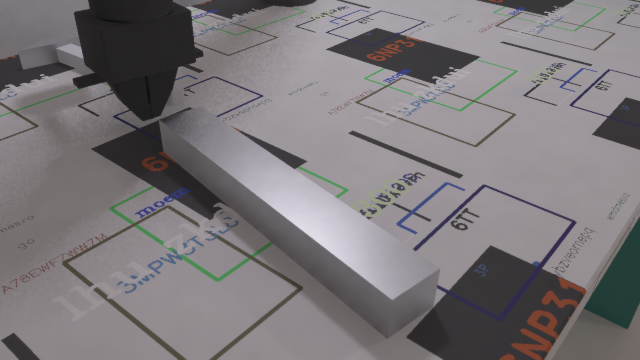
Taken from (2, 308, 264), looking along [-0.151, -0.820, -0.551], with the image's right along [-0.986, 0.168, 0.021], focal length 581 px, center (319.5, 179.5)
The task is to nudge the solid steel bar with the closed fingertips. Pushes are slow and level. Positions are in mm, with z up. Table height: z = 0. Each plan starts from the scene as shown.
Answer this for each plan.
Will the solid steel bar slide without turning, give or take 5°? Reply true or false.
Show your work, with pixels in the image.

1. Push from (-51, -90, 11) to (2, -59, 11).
Center of mass: (275, 198)
Path: (295, 167) to (232, 193)
Looking along the push, its line passes 31 mm right of the center of mass.
Pushing on the right turns it counterclockwise.
Answer: false

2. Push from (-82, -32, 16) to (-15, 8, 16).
Center of mass: (275, 198)
Path: (348, 200) to (261, 243)
Looking along the push, its line passes 35 mm left of the center of mass.
Pushing on the left turns it clockwise.
Answer: false

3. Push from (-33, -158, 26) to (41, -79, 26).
Center of mass: (275, 198)
Path: (265, 114) to (177, 167)
Looking along the push, its line passes 77 mm right of the center of mass.
Pushing on the right turns it counterclockwise.
Answer: false

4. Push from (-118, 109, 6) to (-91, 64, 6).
Center of mass: (275, 198)
Path: (461, 354) to (394, 302)
Looking along the push, its line passes 1 mm left of the center of mass.
That leaves almost no lever to turn it.
Answer: true
